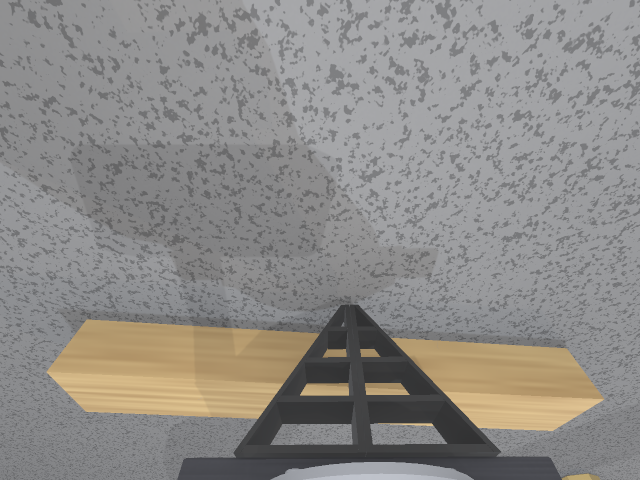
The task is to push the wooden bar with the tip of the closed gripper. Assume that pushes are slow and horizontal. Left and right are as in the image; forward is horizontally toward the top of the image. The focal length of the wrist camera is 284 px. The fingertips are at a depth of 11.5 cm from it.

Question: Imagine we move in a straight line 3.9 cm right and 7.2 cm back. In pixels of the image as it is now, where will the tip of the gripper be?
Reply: [411, 392]

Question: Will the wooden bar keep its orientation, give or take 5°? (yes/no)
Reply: no
